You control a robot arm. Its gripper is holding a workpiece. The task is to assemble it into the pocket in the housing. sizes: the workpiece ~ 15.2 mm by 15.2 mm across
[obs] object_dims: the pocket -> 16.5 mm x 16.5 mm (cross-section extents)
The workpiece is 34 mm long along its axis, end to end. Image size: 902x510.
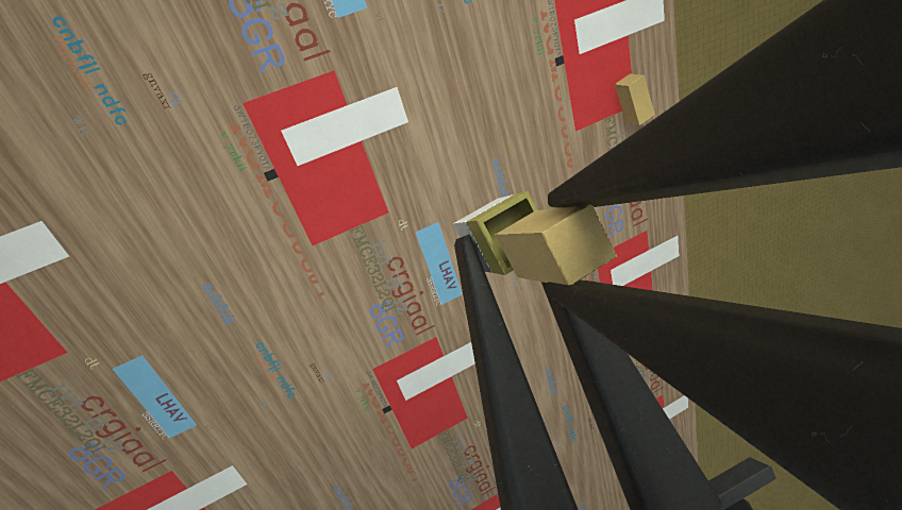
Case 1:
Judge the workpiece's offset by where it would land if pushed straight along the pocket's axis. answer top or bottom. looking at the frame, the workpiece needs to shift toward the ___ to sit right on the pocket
top
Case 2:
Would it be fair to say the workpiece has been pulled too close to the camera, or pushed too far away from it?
pushed
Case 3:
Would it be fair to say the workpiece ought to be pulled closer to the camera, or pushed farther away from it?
pulled
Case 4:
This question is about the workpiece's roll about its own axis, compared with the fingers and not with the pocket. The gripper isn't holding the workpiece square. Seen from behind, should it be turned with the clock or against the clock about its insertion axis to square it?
It should be turned with the clock.
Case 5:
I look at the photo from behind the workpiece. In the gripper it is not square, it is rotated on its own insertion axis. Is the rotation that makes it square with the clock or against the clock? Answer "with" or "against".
with
